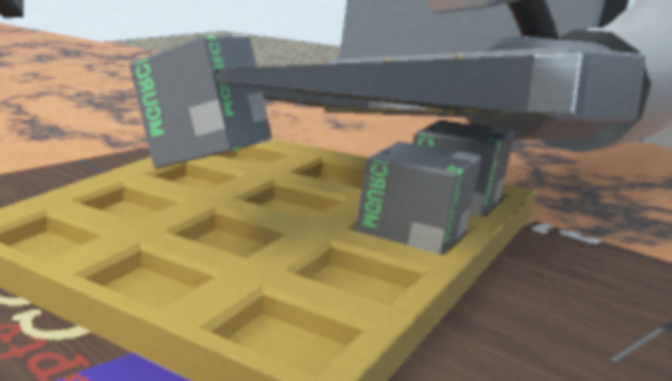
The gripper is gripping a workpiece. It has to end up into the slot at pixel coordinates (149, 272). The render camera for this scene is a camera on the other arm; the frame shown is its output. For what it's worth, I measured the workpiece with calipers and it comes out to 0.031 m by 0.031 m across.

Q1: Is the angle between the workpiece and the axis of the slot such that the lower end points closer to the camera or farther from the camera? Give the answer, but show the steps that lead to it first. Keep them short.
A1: If it were straight, the workpiece would be seen about 74° from end-on
It's seen about 89° from end-on
Its upper end leans 89 - 74 = 15° farther from the camera, so its lower end points closer to the camera
Answer: Closer

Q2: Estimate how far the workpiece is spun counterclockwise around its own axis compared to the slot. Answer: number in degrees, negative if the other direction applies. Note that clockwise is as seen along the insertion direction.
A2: 3

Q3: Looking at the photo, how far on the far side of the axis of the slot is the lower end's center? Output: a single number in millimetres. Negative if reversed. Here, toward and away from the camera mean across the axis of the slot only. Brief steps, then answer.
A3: Lower end at x=213, y=154, slot at x=149, y=272
Gap along the axis ≈ 34.0 mm
Pushed straight in, it lands at x=207, y=242
Its miss has a component of 33.5 px farther from the camera
Scale that way ≈ 1.19 px/mm
Offset = 33.5 / 1.19 = 28.2 mm
Answer: 28.2

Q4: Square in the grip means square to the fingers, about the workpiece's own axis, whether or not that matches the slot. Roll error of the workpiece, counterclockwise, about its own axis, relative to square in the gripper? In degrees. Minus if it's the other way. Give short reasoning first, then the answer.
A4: Across its lower end, its midline runs from x=180, y=162 to x=250, y=146
Square in the fingers, that would run from x=191, y=159 to x=239, y=149
So it's rolled about 24° counterclockwise
Answer: 24

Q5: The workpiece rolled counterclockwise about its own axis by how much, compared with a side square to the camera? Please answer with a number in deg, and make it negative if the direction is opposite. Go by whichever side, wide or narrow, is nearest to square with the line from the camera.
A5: -31

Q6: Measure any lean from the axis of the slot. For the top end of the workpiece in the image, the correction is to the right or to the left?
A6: right

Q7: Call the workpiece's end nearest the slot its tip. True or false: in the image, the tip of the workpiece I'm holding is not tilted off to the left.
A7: True

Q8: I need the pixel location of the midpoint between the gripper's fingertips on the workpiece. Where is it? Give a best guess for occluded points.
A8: x=182, y=76

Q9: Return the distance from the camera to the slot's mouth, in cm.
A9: 23.2 cm

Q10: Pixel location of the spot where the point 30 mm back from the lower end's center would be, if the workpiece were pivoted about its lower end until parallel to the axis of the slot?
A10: x=220, y=69

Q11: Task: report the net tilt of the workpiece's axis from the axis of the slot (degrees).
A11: 23°
